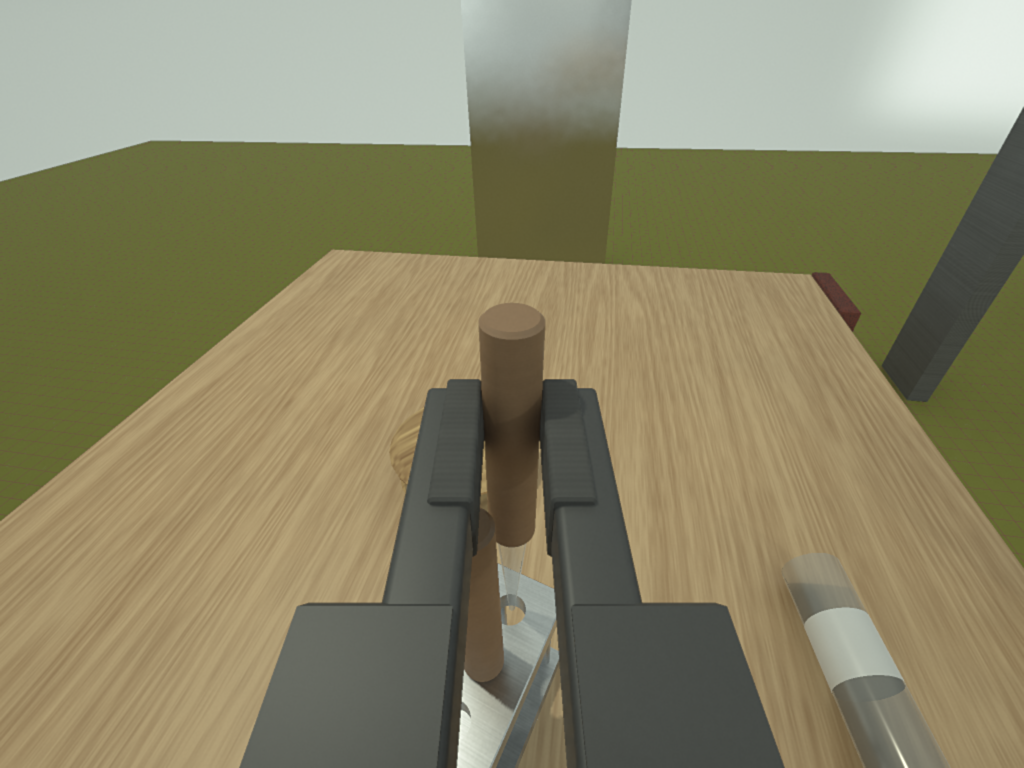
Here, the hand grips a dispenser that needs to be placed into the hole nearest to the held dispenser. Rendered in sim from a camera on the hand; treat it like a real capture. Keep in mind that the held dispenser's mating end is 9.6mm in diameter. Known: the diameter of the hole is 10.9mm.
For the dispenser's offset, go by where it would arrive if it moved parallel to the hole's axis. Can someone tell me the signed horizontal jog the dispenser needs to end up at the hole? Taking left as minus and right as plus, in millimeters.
-0.7 mm
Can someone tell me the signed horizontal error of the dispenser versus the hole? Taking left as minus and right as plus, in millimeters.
+0.7 mm
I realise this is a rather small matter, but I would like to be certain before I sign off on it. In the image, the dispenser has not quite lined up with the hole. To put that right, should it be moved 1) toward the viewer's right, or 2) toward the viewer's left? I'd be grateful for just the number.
2
